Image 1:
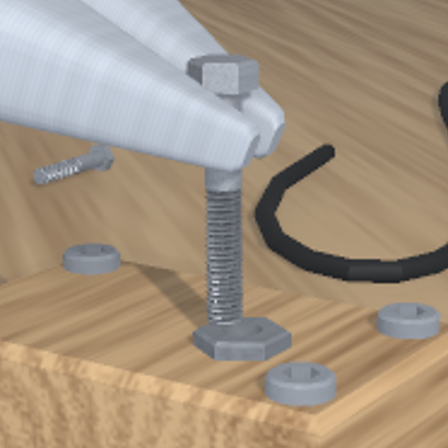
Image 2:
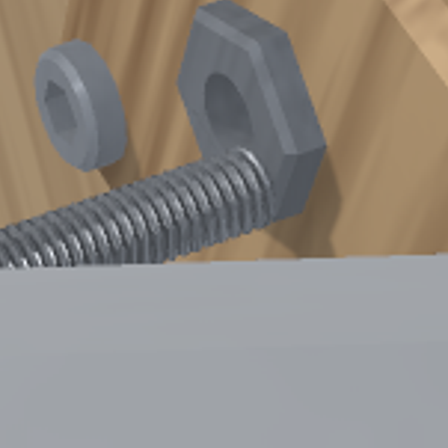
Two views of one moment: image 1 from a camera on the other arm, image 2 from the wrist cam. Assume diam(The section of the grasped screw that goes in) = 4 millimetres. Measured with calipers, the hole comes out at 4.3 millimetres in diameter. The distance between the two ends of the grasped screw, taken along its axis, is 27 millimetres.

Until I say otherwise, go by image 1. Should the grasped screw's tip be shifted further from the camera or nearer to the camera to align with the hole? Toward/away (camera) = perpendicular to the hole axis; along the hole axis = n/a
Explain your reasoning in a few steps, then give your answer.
Image 1: tip at (224, 319), hole at (242, 329)
Image 2: tip at (253, 186), hole at (228, 117)
Let g be the gap along the axis, d the offset away from image 1's camera, and s the offset to the right in image 1
s ≈ -1.8 mm
In image 1 it looks 1.0 mm out along the axis: 0.95 g + 0.32 d = 1.0
In image 2 it looks 3.3 mm across the axis (down is positive): 0.9 d - 0.43 s = 3.3
Solving: g = 0.1 mm, d = 2.8 mm
So: Nearer
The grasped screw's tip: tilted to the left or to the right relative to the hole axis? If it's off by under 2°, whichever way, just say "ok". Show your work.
Tip at (224, 319)
20 mm back along its center line: (223, 131)
If it were straight, that would be at (223, 131)
The difference has a component of 0.0 px to the left
At about 9.82 px/mm, that's 0.0 / 9.82 = 0.0 mm
Its tail end leans asin(0.0 / 20) = 0° that way
So: ok
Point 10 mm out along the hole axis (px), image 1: (241, 236)
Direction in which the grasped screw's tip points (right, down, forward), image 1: [-0.01, 0.92, 0.40]
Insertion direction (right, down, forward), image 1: [-0.01, 0.92, 0.40]
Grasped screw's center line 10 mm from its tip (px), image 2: (57, 254)
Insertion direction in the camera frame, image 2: [0.92, -0.30, 0.27]
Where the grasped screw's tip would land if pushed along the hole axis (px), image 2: (256, 185)
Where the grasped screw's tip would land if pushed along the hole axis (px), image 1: (224, 320)
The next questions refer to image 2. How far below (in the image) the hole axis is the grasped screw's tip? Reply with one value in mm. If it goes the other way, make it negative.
3.3
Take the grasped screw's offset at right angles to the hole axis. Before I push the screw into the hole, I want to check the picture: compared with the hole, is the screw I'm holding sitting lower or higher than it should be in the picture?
lower
